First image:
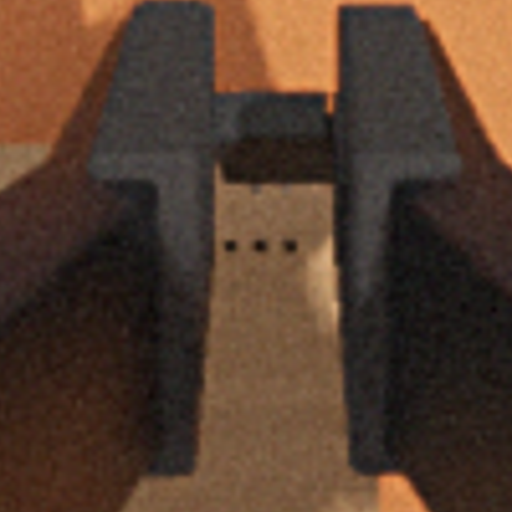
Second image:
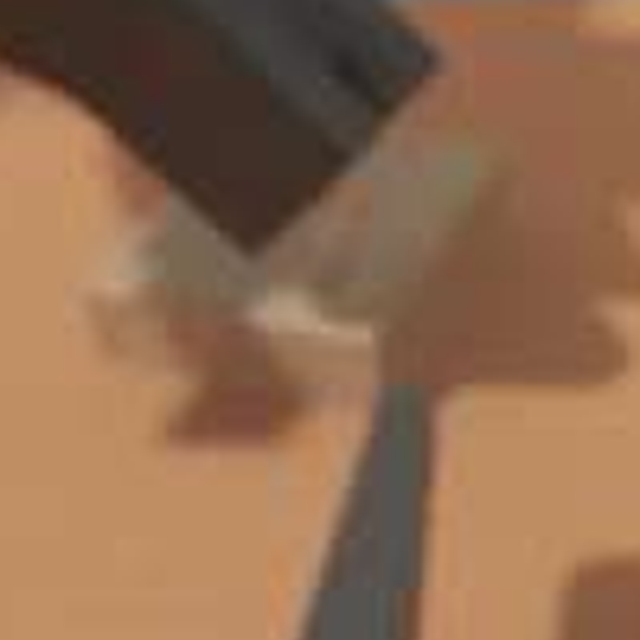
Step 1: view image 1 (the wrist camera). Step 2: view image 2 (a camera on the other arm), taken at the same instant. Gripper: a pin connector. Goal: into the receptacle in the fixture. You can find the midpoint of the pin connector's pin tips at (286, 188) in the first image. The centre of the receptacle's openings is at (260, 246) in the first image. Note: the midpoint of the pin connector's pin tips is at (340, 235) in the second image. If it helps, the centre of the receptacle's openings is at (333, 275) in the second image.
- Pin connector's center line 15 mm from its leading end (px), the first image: (273, 134)
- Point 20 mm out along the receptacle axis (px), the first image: (263, 161)
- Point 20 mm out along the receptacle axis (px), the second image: (313, 117)
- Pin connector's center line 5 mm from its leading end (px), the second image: (333, 193)
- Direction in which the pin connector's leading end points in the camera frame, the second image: [0.06, 0.85, 0.52]
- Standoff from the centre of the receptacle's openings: 7.0 mm
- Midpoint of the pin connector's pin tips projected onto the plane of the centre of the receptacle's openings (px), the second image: (347, 288)
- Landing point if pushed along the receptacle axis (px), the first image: (284, 216)
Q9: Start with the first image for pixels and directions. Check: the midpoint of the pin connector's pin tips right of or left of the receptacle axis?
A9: Right
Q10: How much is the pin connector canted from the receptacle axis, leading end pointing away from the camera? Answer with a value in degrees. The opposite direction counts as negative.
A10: 5
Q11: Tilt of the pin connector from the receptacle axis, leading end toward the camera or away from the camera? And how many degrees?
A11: 5° away
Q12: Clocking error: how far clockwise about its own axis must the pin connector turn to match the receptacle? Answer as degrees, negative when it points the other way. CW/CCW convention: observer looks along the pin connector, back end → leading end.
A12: 0
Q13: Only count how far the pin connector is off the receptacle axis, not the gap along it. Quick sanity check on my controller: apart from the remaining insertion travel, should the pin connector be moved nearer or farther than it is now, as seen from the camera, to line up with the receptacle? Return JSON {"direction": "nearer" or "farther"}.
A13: {"direction": "nearer"}
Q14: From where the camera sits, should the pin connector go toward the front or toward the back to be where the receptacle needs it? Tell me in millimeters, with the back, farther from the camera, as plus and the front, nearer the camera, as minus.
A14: -2.6 mm
